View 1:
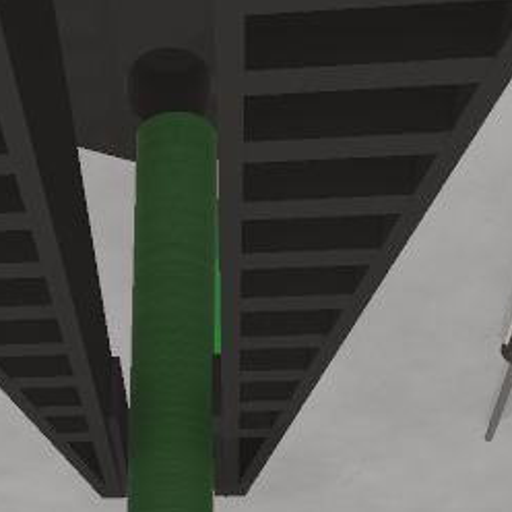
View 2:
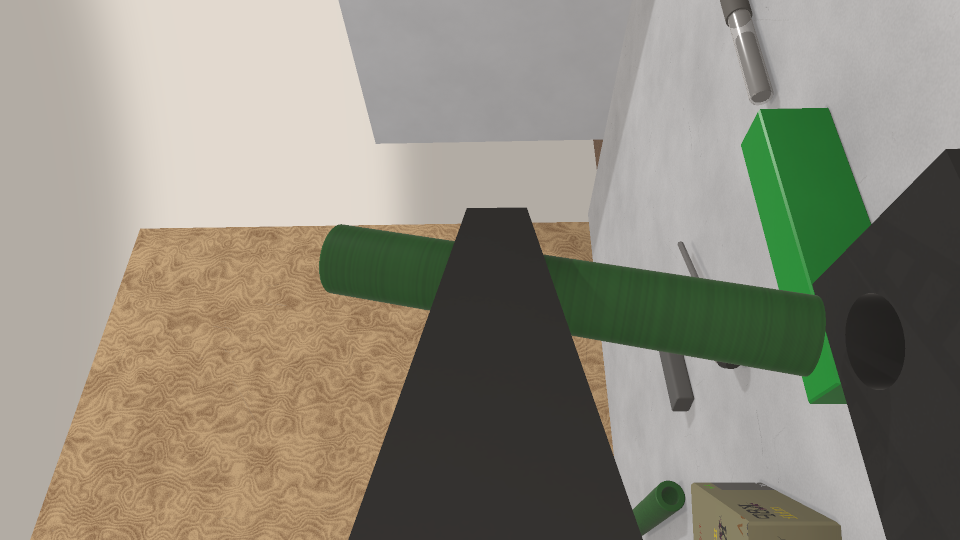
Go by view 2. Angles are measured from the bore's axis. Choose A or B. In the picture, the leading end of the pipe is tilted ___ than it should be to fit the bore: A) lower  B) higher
A

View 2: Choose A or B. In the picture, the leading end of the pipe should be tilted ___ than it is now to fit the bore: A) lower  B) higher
B

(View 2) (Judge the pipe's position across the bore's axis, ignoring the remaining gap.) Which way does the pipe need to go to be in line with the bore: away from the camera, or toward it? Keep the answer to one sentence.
It needs to go toward the camera.

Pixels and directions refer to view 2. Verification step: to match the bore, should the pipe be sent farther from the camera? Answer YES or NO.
NO

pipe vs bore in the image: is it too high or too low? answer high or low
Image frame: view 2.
high

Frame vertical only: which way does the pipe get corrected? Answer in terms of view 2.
Toward the bottom

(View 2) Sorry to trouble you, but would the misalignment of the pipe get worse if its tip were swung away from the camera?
No

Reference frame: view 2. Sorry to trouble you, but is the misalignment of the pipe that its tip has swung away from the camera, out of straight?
No
